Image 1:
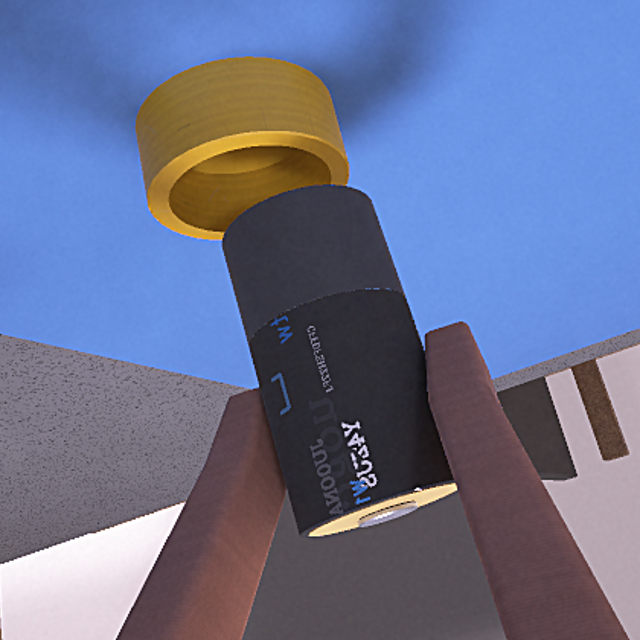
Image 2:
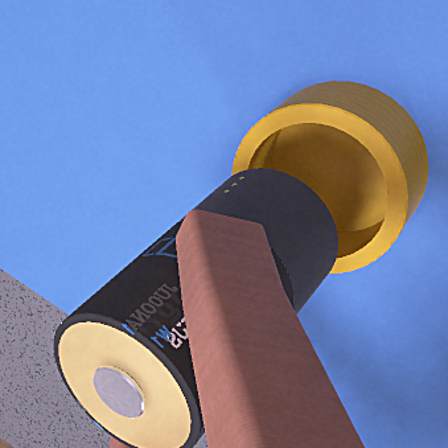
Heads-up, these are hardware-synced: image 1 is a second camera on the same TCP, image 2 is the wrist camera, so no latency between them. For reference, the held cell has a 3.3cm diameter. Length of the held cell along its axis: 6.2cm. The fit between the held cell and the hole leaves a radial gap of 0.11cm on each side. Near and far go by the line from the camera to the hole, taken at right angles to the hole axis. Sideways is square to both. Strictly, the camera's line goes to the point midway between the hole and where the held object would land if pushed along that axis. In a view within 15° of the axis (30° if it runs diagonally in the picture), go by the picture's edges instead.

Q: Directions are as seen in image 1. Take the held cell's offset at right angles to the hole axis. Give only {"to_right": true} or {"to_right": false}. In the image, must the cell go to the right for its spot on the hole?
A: {"to_right": false}
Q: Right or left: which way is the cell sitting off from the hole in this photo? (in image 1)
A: right
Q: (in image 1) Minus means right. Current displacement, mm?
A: -8.1 mm
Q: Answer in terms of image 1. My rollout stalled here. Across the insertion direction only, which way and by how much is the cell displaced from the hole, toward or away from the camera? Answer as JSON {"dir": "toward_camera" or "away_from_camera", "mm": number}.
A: {"dir": "toward_camera", "mm": 0.6}
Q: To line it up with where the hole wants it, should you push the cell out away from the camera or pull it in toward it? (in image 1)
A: Push out
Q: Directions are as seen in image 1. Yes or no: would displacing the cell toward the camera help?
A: No
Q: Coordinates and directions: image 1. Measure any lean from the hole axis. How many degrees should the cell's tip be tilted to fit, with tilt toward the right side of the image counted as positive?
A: 3°
